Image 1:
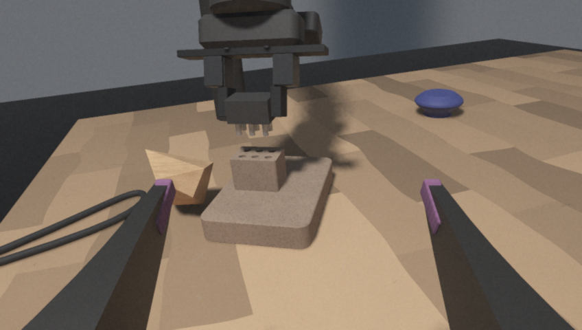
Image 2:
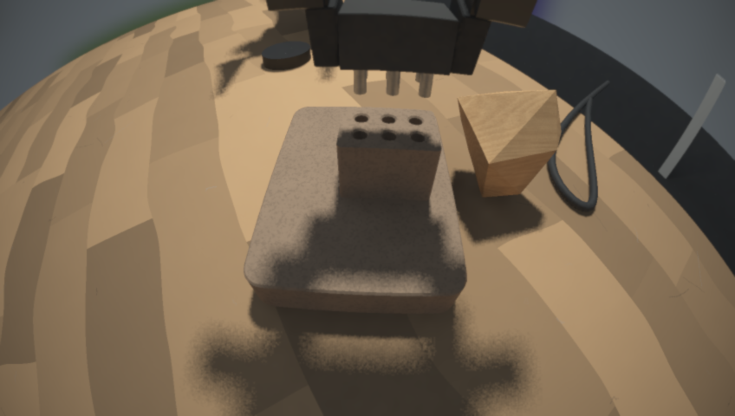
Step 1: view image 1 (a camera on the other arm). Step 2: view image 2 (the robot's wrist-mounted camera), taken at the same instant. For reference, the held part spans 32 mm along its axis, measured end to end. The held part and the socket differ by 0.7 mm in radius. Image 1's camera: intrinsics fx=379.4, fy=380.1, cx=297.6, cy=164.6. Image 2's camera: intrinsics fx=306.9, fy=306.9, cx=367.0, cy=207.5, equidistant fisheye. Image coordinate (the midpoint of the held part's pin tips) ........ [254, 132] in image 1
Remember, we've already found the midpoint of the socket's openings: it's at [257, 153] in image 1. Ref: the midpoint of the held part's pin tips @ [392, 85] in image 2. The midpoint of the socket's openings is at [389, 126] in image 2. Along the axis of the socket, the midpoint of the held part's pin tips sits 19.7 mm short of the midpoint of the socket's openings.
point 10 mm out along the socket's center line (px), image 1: [256, 142]
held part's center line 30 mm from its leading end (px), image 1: [250, 98]
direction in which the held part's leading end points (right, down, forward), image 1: [0.07, 0.90, 0.43]
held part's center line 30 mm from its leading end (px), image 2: [396, 11]
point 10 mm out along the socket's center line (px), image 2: [390, 106]
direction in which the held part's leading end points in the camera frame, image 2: [-0.01, 0.63, 0.77]
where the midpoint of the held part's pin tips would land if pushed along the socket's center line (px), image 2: [389, 126]
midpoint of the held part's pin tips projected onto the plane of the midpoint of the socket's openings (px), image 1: [257, 153]

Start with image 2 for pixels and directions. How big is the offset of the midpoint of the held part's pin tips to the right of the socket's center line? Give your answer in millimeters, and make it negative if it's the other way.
0

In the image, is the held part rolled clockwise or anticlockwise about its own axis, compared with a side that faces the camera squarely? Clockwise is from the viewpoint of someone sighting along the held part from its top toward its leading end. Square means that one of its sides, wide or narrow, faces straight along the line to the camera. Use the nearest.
anticlockwise
